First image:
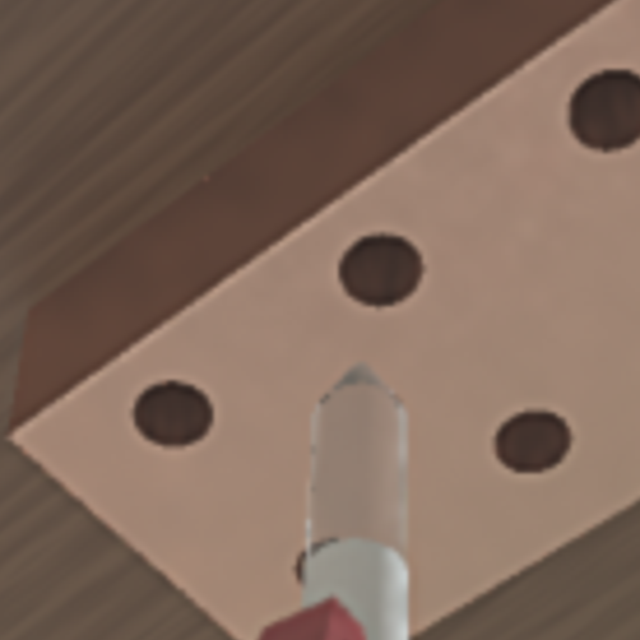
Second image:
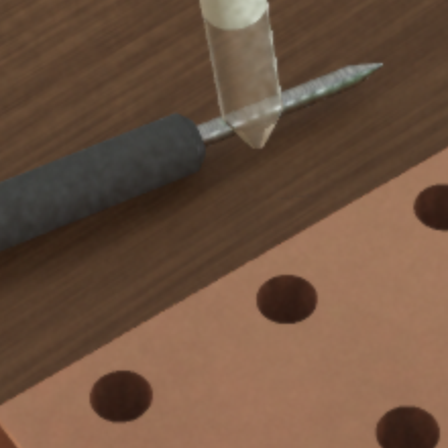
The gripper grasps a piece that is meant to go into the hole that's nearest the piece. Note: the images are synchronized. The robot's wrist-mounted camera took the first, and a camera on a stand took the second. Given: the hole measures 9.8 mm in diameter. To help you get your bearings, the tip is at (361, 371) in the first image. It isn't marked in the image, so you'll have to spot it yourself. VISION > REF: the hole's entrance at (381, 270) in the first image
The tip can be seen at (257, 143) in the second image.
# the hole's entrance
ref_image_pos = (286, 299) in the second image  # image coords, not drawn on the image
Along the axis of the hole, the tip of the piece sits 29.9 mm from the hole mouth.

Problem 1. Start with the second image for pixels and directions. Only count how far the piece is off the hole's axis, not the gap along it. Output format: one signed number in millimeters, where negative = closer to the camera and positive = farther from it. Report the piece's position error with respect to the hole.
6
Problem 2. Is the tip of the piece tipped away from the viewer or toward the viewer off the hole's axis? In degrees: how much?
2.5° away
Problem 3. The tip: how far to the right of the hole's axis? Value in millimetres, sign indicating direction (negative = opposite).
-4
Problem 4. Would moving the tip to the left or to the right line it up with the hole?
right
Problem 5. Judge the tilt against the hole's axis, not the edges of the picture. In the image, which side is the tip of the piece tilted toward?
Right
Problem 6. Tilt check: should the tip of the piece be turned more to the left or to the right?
left
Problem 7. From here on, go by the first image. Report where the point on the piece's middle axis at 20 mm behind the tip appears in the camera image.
(357, 502)
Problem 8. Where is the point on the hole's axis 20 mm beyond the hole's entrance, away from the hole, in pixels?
(394, 367)
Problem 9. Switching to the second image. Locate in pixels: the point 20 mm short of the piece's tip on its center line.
(242, 53)
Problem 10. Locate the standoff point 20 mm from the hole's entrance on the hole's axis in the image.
(284, 218)
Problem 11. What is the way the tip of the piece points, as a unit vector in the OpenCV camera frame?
[0.10, 0.50, 0.86]
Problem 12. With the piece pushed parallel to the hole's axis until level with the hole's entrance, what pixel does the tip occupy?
(262, 268)
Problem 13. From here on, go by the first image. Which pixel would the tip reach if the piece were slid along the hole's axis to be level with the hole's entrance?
(345, 223)
